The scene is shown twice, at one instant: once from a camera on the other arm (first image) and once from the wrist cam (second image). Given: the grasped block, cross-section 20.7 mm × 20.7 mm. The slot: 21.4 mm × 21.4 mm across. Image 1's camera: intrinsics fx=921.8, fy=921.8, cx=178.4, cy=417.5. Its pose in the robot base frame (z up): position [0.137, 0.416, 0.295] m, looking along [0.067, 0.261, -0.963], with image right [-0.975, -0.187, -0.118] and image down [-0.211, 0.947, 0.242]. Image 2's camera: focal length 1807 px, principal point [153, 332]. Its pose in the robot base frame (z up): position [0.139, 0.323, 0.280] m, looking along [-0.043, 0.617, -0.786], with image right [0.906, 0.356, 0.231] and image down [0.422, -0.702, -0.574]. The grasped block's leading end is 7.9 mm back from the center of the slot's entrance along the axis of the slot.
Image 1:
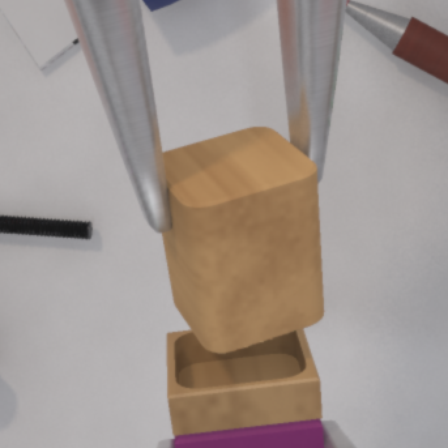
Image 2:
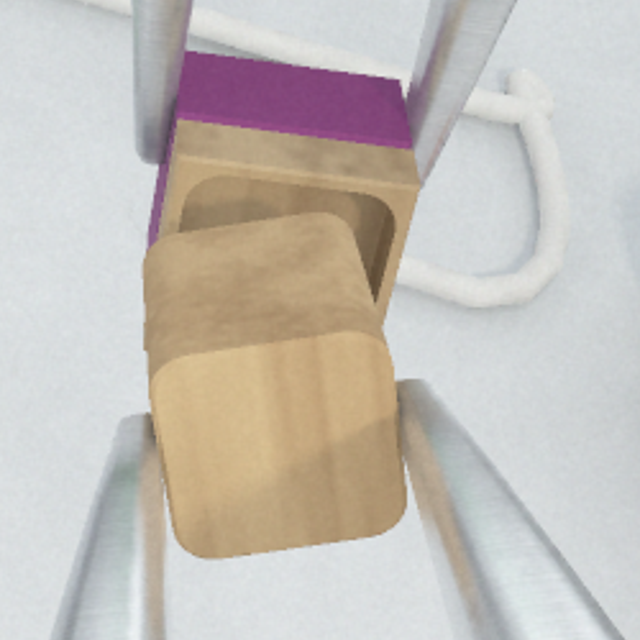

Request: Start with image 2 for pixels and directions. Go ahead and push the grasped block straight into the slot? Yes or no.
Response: No. Swing the grasped block's rear end 3° to the left and 9° further from the camera, pivoting on its leading end. Roll it 17° clockwise, as seen from its rear end. Shift the grasped block 2 mm to the right and 1 mm further from the camera. Then push it straight in.
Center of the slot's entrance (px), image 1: [237, 353]
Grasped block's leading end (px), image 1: [247, 308]
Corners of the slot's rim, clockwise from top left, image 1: [173, 334], [292, 319], [310, 375], [175, 391]
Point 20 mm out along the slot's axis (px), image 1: [225, 240]
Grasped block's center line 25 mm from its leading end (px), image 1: [231, 166]
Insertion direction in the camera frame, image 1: [0.12, 0.86, 0.50]
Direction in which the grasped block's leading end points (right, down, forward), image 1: [0.14, 0.76, 0.63]
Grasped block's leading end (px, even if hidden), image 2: [257, 316]
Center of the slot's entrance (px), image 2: [277, 273]
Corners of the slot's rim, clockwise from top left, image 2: [189, 170], [404, 198], [358, 369], [158, 344]
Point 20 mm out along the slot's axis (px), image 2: [285, 395]
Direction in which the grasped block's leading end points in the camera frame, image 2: [-0.03, -0.46, 0.89]
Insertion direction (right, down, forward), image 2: [0.02, -0.59, 0.81]
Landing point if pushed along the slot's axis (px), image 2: [254, 270]
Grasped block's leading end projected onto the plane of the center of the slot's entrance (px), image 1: [251, 351]
